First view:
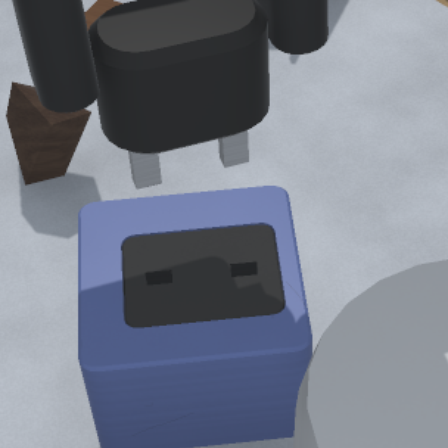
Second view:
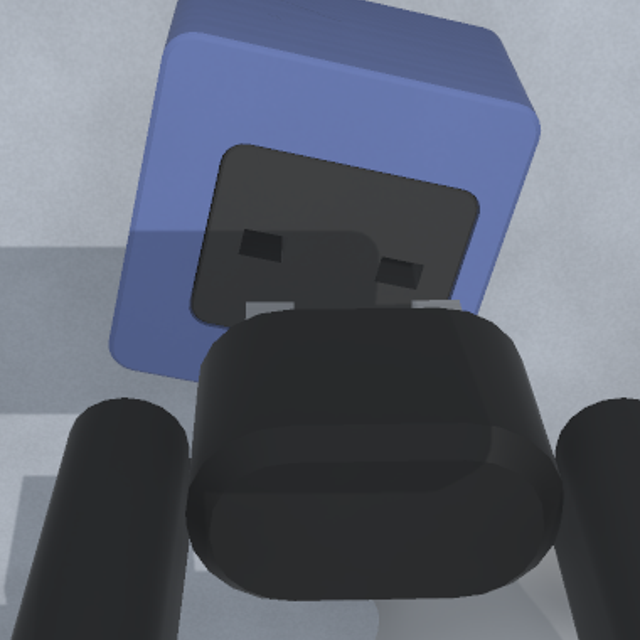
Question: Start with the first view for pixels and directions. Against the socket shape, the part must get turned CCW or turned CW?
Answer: CW
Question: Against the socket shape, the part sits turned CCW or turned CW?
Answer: CCW
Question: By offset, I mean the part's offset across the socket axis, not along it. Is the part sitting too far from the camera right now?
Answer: Yes
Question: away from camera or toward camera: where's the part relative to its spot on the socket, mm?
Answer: away from camera, 7.5 mm
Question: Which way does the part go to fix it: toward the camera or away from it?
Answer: Toward the camera, 7.5 mm.
